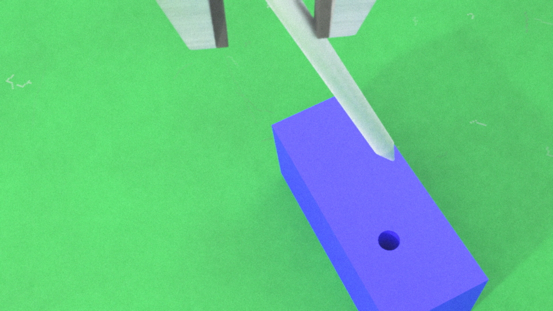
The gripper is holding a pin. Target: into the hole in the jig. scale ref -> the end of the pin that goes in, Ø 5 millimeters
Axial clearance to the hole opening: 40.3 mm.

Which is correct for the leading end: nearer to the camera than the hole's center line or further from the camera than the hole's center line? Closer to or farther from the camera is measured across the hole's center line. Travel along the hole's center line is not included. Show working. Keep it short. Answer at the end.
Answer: Leading end at [393, 159], hole at [388, 240]
Gap along the axis ≈ 40.3 mm
Pushed straight in, it lands at [385, 226]
Its miss has a component of 13.4 px further from the camera
Scale that way ≈ 3.07 px/mm
Offset = 13.4 / 3.07 = 4.4 mm
=> further

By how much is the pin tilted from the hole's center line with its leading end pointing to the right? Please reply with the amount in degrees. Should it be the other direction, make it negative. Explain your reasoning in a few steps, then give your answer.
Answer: Leading end at [393, 159]
50 mm back along its center line: [311, 41]
If it were straight, that would be at [409, 17]
The difference has a component of 94.5 px to the left
At about 5.6 px/mm, that's 94.5 / 5.6 = 16.9 mm
Its upper end leans asin(16.9 / 50) = 20° that way, so its leading end points to the right
=> 20

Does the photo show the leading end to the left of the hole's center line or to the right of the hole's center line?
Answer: left

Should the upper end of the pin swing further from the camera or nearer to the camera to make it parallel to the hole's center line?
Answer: further

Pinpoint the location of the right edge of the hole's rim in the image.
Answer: [399, 242]

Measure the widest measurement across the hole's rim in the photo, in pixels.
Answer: 22 px

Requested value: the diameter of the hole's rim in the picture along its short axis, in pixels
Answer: 20 px

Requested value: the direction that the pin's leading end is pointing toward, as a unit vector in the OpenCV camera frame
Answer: [0.45, 0.44, 0.78]

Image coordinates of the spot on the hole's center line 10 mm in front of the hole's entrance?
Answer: [390, 226]
